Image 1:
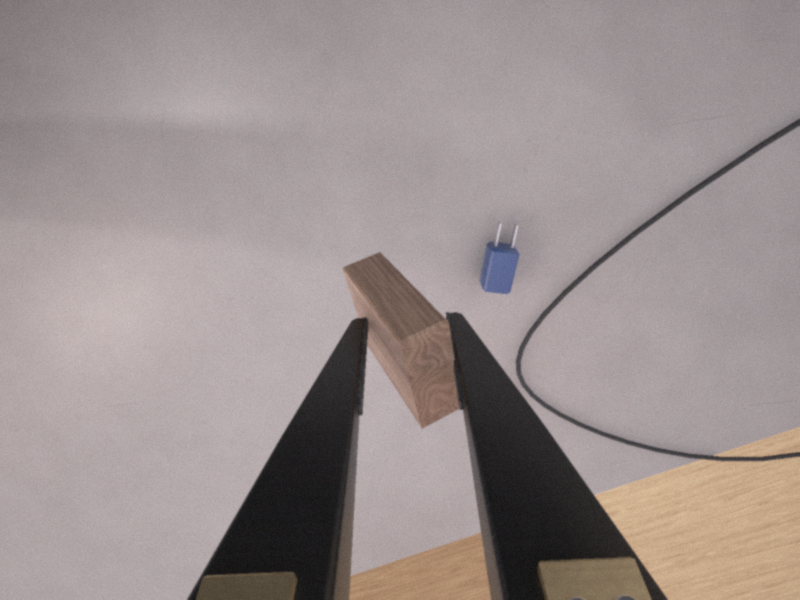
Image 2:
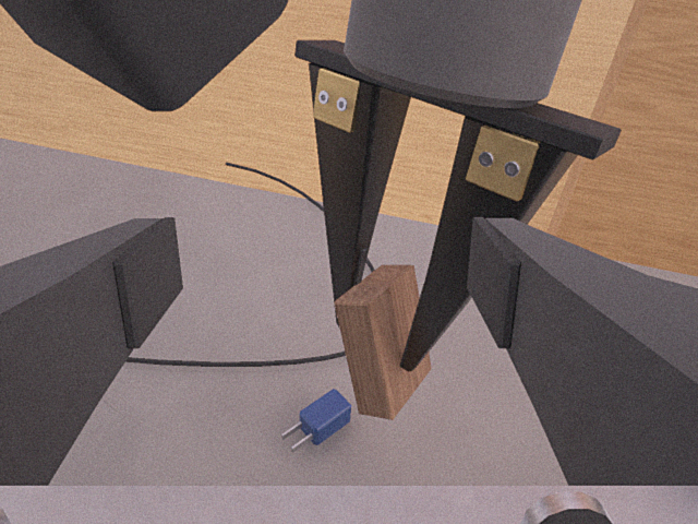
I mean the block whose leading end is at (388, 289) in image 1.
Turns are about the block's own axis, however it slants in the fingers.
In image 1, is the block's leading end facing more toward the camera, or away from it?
toward
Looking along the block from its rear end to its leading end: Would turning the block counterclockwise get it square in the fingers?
yes
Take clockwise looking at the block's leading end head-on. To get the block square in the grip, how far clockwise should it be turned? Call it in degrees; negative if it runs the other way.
25
